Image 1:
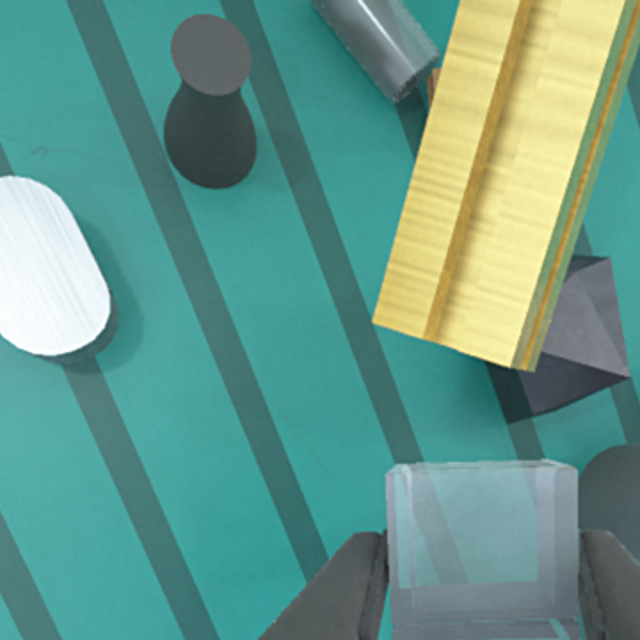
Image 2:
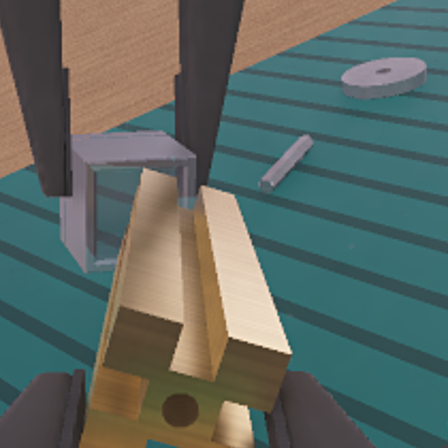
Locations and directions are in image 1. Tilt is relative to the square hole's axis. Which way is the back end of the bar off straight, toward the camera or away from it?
Toward the camera, by 6°.

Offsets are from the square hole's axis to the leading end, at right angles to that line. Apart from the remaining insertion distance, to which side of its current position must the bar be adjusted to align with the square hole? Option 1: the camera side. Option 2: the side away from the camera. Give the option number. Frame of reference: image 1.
2

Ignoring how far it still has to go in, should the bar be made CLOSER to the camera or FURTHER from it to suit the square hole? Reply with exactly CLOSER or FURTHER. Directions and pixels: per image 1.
FURTHER

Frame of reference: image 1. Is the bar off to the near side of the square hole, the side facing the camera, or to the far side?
near

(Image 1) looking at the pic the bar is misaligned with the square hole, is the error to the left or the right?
to the left

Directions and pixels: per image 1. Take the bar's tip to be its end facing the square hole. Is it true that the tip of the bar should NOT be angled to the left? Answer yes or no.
yes
